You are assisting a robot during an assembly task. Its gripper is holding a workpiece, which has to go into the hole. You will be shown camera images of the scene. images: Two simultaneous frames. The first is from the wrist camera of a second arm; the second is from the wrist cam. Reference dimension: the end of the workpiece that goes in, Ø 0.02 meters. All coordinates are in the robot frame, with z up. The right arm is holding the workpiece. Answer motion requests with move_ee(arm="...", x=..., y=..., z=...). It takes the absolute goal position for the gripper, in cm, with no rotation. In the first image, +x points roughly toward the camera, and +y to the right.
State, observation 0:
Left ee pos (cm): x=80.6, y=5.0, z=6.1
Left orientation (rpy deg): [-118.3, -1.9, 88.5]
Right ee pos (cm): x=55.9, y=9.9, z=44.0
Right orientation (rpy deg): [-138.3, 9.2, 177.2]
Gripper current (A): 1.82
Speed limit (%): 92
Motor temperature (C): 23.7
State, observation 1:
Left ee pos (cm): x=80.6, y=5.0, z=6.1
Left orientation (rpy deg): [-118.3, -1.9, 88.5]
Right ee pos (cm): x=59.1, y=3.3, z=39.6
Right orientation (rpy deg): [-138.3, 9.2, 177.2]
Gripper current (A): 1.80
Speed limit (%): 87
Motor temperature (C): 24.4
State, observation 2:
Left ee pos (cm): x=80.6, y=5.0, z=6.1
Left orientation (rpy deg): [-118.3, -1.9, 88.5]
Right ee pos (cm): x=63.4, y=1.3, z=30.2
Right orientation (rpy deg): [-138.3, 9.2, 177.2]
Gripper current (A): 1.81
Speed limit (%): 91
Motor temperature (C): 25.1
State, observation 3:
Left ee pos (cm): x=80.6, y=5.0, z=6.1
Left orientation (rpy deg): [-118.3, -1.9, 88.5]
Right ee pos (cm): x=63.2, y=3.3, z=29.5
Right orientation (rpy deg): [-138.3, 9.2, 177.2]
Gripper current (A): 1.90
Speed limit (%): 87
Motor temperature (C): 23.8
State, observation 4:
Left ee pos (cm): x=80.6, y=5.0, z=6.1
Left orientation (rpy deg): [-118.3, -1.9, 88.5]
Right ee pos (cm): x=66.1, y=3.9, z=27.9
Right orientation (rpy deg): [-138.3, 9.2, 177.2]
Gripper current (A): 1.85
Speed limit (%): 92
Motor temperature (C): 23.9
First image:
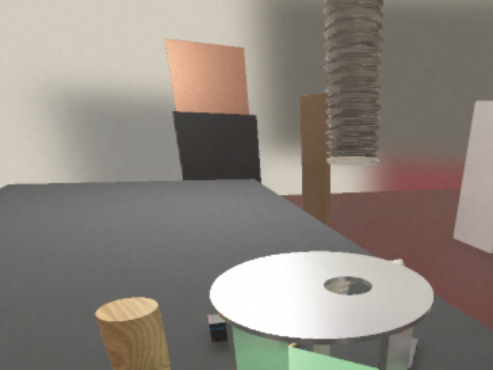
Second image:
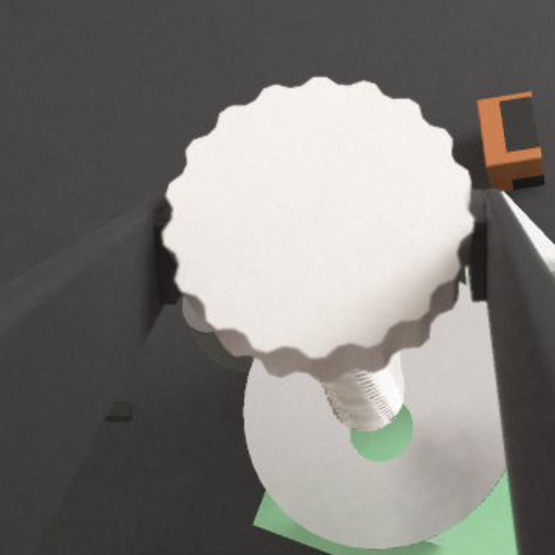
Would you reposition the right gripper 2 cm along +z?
move_ee(arm="right", x=66.1, y=3.9, z=29.9)
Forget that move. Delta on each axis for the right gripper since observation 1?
x=7.0, y=0.6, z=-11.7
